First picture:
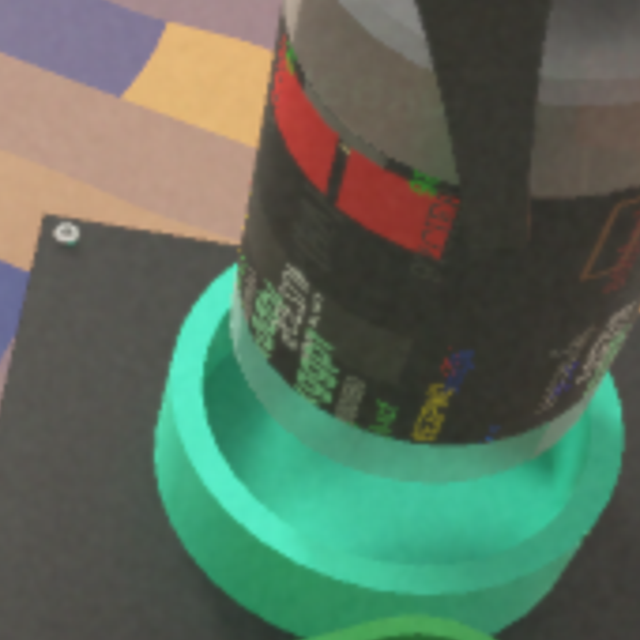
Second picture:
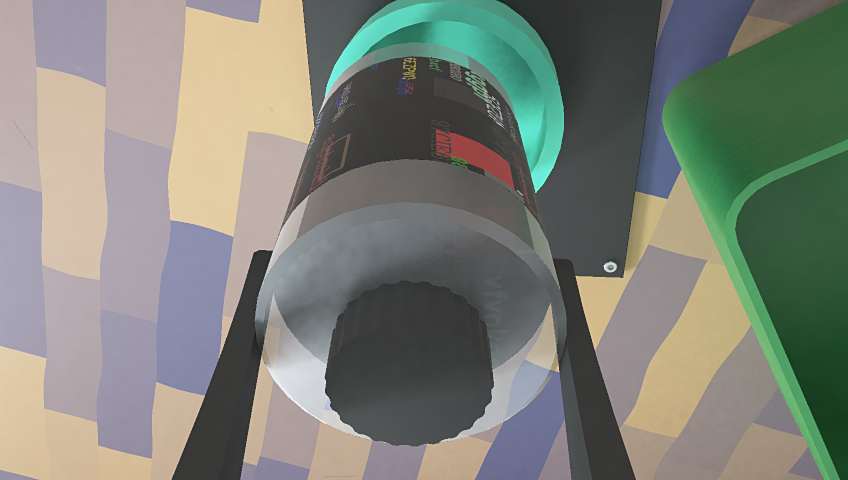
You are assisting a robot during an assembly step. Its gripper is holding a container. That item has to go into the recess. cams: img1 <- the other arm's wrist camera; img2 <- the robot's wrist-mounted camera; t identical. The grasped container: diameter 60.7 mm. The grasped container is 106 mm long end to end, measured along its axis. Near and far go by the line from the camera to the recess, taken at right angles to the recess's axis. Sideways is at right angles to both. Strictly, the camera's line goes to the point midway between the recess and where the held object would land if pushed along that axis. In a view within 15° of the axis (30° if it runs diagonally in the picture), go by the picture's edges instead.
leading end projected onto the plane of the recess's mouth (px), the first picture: (396, 368)
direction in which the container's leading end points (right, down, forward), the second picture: [0.01, -0.54, 0.84]
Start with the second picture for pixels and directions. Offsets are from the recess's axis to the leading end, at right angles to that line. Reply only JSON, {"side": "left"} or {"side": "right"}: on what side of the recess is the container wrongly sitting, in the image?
{"side": "left"}
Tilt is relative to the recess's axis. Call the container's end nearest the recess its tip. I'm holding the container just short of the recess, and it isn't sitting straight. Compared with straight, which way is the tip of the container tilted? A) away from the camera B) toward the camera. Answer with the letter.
B
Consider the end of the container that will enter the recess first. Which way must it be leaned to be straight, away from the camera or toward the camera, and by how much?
Away from the camera, 2°
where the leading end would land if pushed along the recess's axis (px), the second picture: (421, 126)
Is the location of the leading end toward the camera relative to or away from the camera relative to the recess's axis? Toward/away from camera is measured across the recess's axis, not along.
away
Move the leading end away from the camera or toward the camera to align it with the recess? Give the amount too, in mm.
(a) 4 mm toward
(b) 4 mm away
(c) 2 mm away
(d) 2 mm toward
d
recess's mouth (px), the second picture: (441, 126)
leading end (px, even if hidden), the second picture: (417, 139)
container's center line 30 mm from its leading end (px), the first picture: (450, 220)
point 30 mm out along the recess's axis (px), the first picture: (442, 287)
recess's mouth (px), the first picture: (394, 398)
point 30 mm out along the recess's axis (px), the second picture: (433, 164)
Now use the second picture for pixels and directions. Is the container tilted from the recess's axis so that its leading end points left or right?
left
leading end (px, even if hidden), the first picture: (413, 329)
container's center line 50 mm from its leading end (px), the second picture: (414, 224)
